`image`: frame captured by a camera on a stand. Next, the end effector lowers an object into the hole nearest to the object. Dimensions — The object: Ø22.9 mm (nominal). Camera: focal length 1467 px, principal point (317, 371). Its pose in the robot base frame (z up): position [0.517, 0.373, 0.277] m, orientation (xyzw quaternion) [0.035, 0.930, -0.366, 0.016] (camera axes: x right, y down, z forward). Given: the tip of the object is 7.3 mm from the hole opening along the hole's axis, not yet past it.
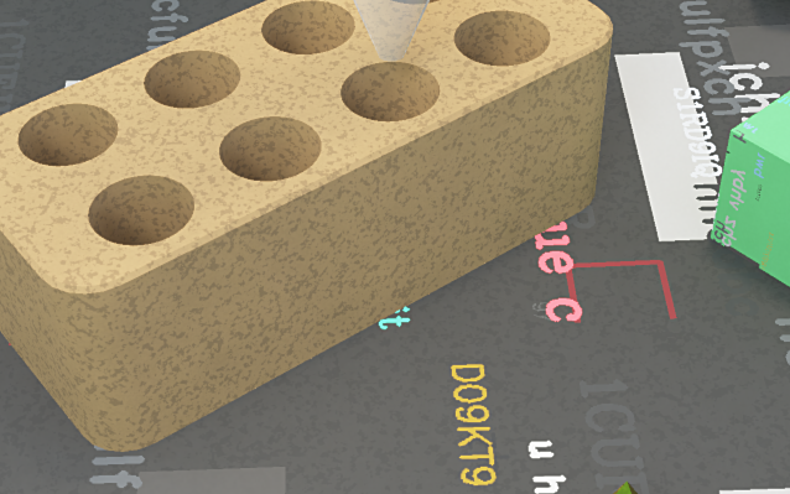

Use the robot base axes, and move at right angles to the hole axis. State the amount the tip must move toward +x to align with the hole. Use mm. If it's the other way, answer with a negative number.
0.7
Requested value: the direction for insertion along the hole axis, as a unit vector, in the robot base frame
[0.00, 0.00, -1.00]
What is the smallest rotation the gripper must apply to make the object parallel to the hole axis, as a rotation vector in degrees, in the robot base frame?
[-11, 2, 0]
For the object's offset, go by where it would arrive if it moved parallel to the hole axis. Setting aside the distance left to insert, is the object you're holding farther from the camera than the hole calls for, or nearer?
Farther
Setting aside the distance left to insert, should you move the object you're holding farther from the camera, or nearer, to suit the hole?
Nearer
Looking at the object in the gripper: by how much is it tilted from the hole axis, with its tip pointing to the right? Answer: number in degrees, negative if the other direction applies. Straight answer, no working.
-1
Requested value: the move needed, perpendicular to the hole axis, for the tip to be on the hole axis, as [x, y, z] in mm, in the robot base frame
[0.7, 3.6, 0.0]
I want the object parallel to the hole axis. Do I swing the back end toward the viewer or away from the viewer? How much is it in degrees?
Toward, 11 deg
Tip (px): (391, 56)
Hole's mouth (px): (390, 91)
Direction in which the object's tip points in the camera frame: [0.03, 0.81, 0.59]
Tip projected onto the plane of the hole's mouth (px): (391, 81)
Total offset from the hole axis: 3.7 mm
